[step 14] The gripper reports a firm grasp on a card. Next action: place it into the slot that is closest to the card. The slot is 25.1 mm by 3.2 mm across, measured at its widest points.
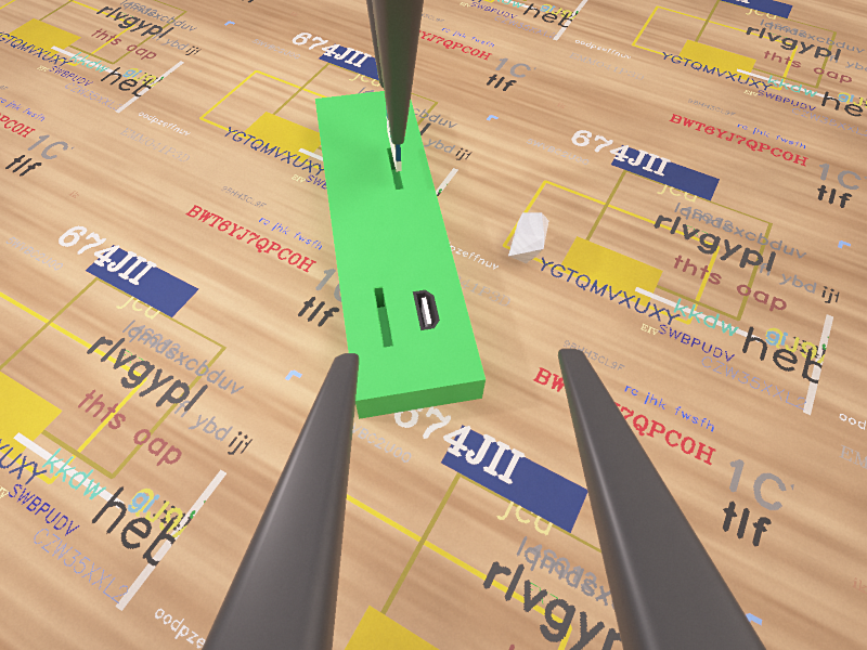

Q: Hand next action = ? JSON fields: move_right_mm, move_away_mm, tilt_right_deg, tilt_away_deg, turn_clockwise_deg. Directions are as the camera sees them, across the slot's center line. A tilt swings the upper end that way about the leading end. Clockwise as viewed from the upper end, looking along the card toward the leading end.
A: {"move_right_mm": -0.1, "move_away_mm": 0.0, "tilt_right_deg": 0, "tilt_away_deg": 0, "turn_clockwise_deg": 0}

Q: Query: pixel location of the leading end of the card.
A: [394, 151]

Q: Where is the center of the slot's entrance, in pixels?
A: [395, 167]

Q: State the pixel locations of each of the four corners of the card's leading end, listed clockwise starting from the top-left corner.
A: [387, 131], [392, 131], [401, 171], [396, 172]

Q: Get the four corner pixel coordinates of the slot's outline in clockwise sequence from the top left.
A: [386, 147], [394, 146], [403, 188], [395, 189]

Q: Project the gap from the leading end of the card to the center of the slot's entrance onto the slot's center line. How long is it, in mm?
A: 9 mm

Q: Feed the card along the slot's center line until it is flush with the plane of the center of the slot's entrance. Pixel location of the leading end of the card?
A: [395, 167]
